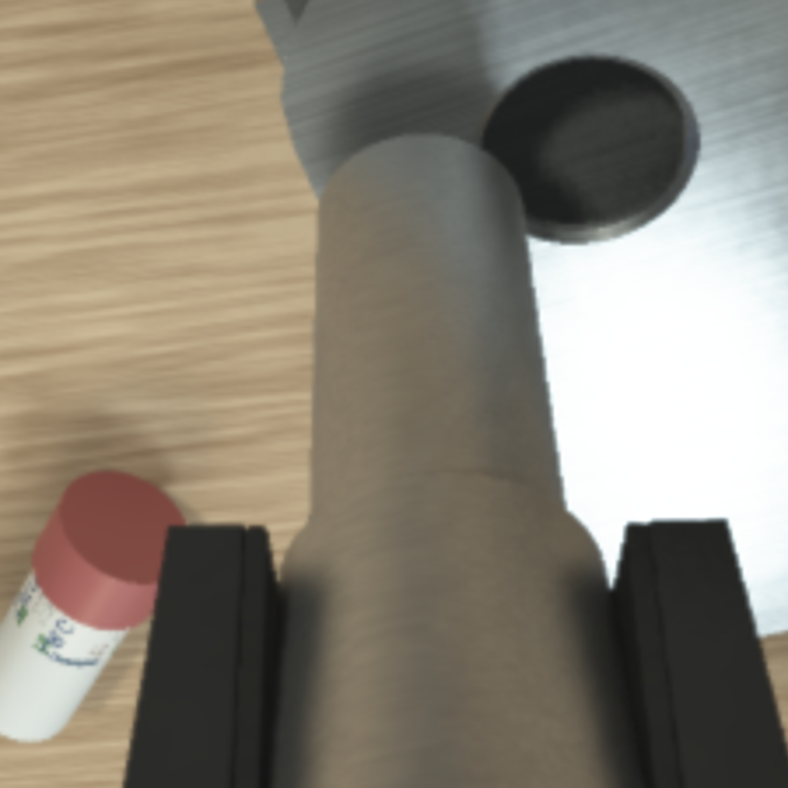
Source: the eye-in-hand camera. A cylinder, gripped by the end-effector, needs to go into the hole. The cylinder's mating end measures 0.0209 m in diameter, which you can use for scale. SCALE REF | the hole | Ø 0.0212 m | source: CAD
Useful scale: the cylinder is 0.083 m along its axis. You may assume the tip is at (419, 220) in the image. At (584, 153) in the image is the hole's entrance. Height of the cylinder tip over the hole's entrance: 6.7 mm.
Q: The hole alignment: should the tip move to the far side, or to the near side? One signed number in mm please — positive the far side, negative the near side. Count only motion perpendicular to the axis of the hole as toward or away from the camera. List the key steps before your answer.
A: Tip at (419, 220), hole at (584, 153)
Gap along the axis ≈ 6.7 mm
Pushed straight in, it lands at (418, 183)
Its miss has a component of 8.1 px to the far side
Scale that way ≈ 8.0 px/mm
Offset = 8.1 / 8.0 = 1.0 mm
Answer: -1.0
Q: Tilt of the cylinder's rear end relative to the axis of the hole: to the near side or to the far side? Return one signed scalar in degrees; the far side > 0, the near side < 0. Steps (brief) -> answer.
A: If it were straight, the cylinder would be seen about 36° from end-on
It's seen about 36° from end-on
Its rear end leans 36 - 36 = 0°
Answer: 0
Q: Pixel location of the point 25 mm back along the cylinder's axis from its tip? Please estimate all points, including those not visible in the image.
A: (429, 386)
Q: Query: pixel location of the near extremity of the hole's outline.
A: (577, 65)
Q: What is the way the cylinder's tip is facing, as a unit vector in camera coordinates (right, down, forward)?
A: [0.03, -0.62, 0.78]
